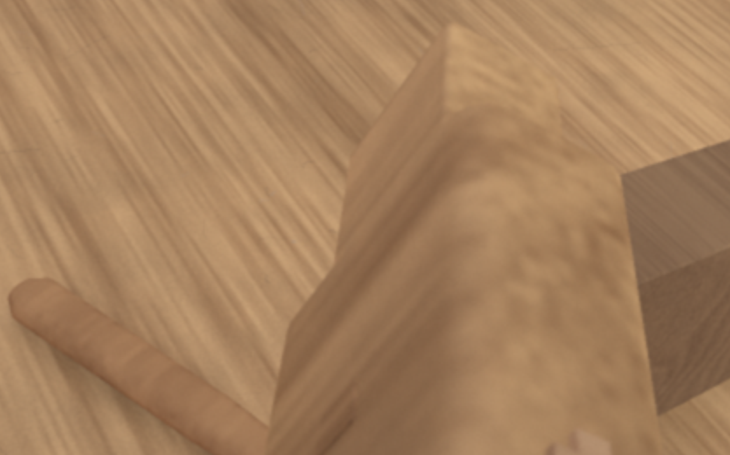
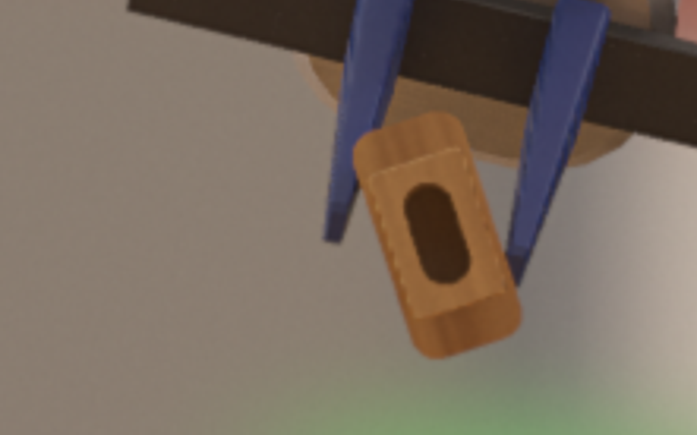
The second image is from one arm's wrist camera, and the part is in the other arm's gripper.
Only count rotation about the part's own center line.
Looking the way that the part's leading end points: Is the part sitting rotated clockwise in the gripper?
yes
